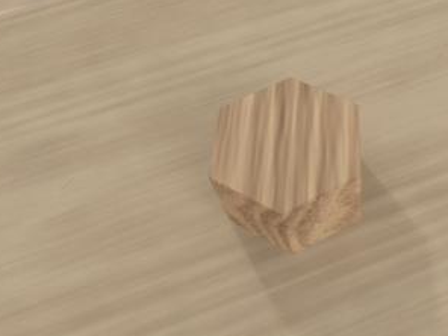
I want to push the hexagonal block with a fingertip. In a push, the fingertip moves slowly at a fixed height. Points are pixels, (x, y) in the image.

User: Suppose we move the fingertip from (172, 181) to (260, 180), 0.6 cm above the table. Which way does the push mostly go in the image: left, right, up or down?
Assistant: right

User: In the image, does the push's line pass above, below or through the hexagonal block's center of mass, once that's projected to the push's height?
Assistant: Through it

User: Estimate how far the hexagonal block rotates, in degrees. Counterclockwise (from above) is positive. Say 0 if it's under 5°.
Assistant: 0
